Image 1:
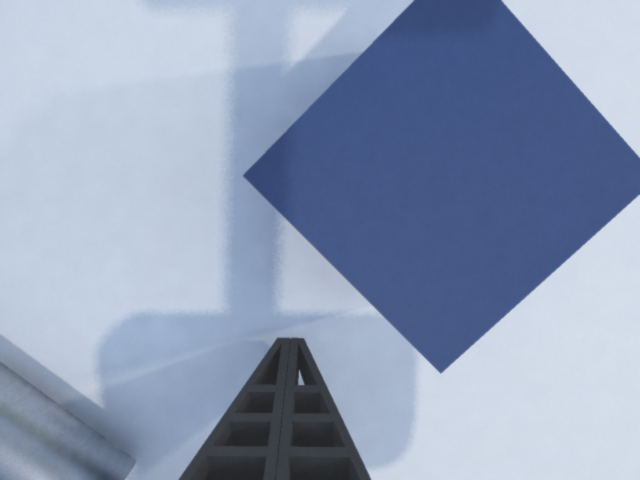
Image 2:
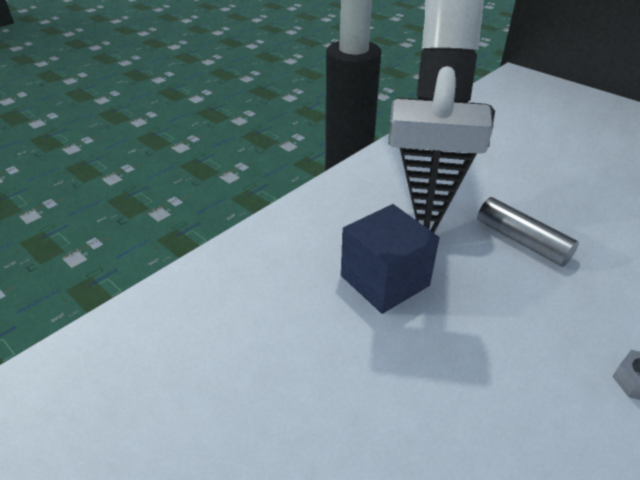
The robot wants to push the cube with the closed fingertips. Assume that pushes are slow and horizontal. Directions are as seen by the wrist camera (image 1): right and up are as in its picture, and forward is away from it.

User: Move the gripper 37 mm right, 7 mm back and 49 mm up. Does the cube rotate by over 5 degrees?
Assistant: Yes.

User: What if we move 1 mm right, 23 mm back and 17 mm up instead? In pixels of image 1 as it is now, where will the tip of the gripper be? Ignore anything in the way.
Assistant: (288, 309)
